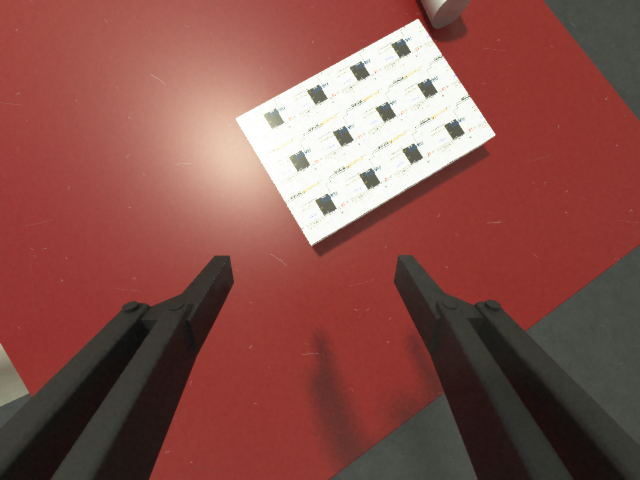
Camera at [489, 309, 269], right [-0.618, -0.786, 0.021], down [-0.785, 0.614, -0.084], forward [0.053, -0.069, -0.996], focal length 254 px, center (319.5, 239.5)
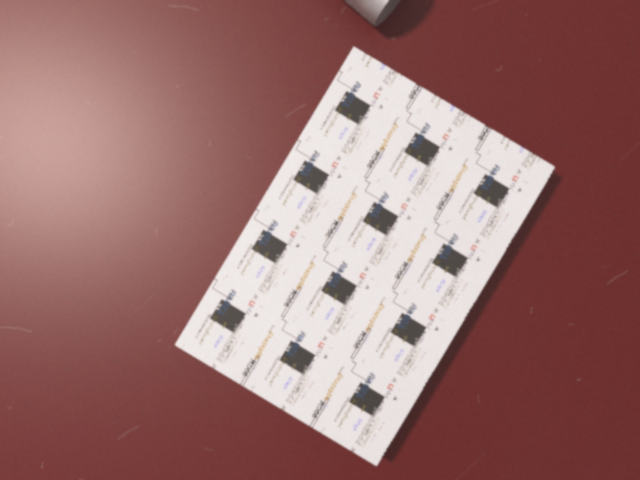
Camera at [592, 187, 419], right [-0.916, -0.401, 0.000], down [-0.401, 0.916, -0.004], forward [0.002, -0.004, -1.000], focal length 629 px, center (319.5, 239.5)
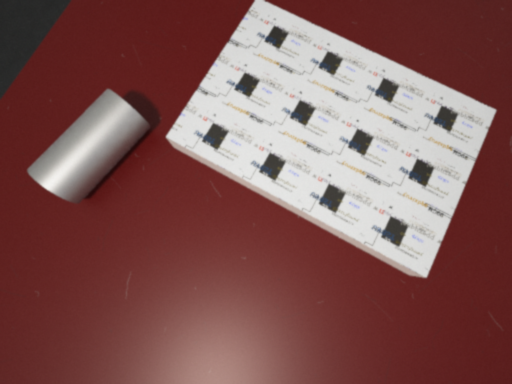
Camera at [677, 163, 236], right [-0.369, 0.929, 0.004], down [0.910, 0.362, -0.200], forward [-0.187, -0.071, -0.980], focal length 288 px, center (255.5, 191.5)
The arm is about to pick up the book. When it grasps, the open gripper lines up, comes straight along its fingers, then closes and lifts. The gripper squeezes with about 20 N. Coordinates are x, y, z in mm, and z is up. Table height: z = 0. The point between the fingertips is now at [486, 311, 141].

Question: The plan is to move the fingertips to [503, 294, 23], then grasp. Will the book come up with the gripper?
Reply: No.

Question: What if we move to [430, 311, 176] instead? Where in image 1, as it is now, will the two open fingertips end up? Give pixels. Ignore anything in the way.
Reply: [294, 398] and [525, 395]

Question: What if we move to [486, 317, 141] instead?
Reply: [222, 277] and [386, 277]

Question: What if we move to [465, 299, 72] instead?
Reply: [290, 279] and [396, 279]

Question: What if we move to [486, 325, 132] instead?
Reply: [216, 285] and [370, 284]
